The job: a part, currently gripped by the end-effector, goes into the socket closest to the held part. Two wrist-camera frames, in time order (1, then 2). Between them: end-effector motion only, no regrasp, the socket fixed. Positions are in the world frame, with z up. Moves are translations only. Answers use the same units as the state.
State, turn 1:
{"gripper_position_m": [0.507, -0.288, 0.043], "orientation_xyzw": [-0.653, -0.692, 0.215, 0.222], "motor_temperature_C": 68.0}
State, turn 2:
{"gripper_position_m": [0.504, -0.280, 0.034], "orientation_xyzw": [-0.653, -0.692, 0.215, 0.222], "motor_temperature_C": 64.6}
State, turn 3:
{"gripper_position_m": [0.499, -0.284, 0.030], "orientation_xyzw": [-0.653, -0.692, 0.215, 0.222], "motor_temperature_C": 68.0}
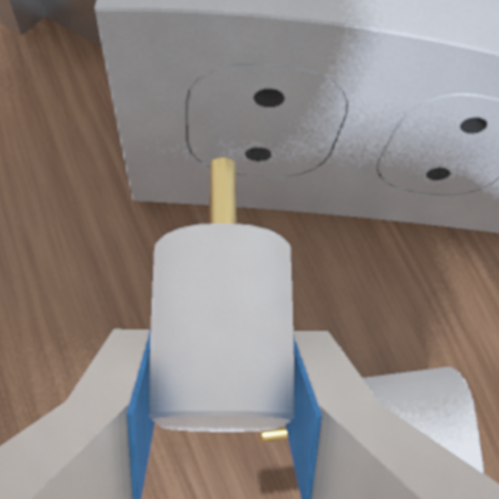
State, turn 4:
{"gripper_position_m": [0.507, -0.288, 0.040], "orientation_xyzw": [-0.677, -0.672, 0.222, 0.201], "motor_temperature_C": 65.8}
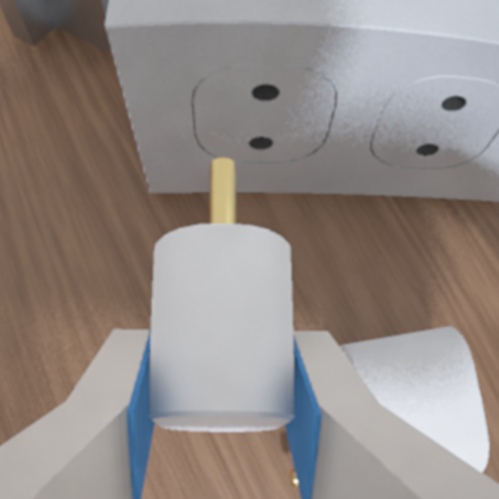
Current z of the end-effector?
0.040 m

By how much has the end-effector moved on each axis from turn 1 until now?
[0.000, 0.000, -0.003]
